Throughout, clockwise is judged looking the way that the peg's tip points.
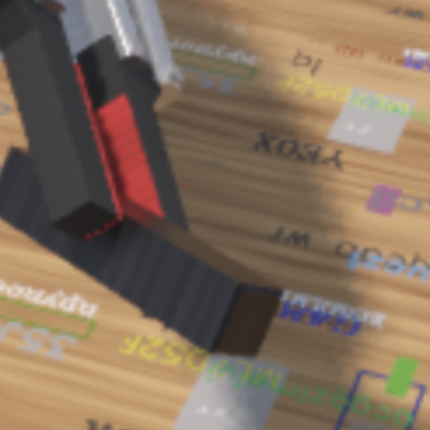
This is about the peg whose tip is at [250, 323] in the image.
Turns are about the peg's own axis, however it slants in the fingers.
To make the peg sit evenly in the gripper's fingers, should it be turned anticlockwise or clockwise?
anticlockwise
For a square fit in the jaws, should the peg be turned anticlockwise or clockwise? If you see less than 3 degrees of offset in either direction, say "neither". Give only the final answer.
anticlockwise
